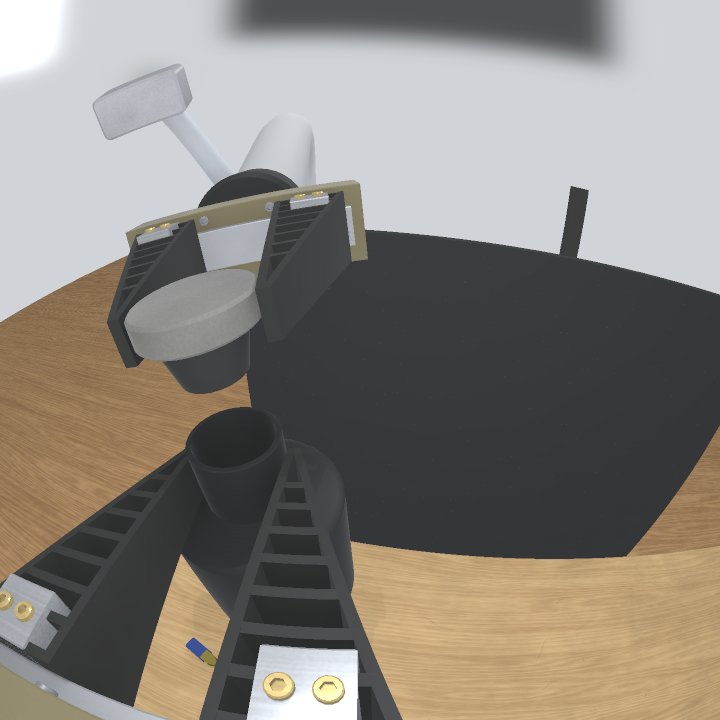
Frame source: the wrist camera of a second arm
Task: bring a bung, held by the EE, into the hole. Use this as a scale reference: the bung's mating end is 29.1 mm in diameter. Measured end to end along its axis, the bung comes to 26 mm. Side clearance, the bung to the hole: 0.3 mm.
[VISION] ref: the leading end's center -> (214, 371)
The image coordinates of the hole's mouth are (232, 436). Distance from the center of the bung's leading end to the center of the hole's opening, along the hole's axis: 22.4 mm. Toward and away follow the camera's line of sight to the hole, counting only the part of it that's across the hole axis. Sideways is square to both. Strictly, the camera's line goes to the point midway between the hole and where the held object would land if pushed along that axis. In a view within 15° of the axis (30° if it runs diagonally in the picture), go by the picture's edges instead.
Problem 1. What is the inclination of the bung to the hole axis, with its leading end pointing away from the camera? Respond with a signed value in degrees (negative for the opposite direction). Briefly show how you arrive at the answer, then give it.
Leading end at (214, 371)
20 mm back along its center line: (195, 313)
If it were straight, that would be at (200, 311)
The difference has a component of 0.4 px towards the camera
At about 1.1 px/mm, that's 0.4 / 1.1 = 0.4 mm
Its rear end leans asin(0.4 / 20) = 1° that way, so its leading end points away from the camera
So: +1
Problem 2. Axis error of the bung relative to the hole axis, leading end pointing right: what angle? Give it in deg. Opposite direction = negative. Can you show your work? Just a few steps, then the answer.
Leading end at (214, 371)
20 mm back along its center line: (195, 313)
If it were straight, that would be at (200, 311)
The difference has a component of 5.5 px left
At about 3.42 px/mm, that's 5.5 / 3.42 = 1.6 mm
Its rear end leans asin(1.6 / 20) = 5° that way, so its leading end points right
So: +5
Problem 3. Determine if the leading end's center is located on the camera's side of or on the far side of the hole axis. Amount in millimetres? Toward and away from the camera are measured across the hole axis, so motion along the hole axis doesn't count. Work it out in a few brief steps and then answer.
Leading end at (214, 371), hole at (232, 436)
Gap along the axis ≈ 22.4 mm
Pushed straight in, it lands at (230, 428)
Its miss has a component of 8.3 px away from the camera
Scale that way ≈ 1.79 px/mm
Offset = 8.3 / 1.79 = 4.6 mm
So: 4.6 mm to the far side
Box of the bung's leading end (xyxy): [181, 351, 250, 393]
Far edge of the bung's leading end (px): (210, 355)
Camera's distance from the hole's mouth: 12.8 cm
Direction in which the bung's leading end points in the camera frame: [0.10, 0.84, 0.53]
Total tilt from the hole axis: 5°
